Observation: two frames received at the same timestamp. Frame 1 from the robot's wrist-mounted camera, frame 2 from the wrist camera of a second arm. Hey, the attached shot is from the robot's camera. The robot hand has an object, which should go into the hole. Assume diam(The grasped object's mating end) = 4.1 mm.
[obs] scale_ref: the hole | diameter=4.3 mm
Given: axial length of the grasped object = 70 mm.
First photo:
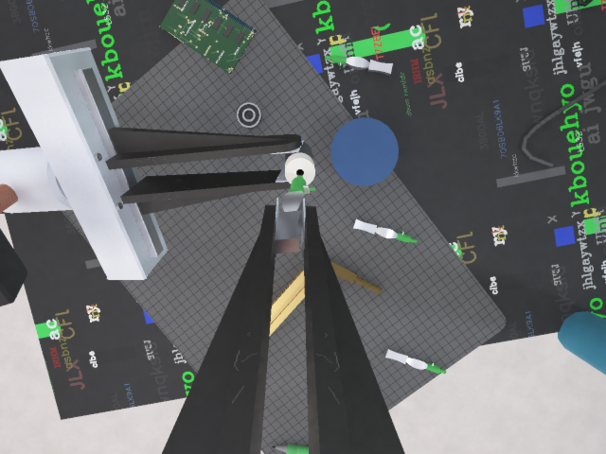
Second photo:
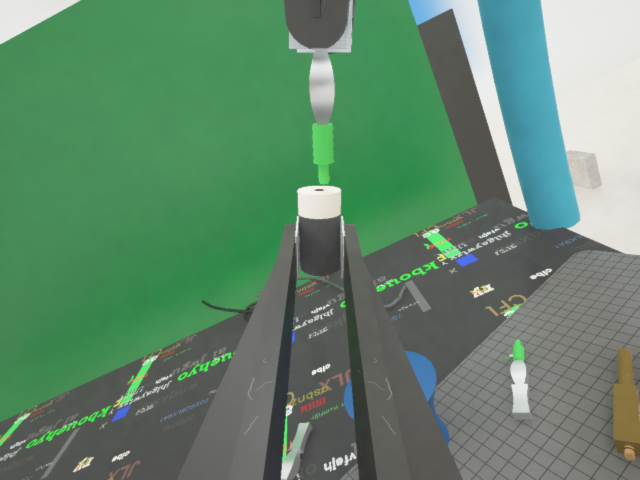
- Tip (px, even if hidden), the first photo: (300, 178)
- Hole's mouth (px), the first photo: (300, 172)
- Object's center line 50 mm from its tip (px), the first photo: (290, 221)
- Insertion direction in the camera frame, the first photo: [-0.03, -0.49, 0.87]
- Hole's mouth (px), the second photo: (319, 190)
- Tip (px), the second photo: (324, 183)
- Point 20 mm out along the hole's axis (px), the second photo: (318, 137)
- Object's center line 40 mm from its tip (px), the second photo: (321, 71)
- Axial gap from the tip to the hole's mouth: 2.8 mm
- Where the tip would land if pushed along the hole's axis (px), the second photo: (324, 190)
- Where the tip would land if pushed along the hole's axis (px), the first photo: (300, 176)
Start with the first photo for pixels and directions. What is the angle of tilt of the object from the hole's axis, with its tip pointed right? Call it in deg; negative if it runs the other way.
6
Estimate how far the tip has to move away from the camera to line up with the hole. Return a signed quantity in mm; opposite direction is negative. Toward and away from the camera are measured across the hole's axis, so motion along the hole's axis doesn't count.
-2.0
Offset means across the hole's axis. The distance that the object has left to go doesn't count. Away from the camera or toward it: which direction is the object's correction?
Toward the camera.
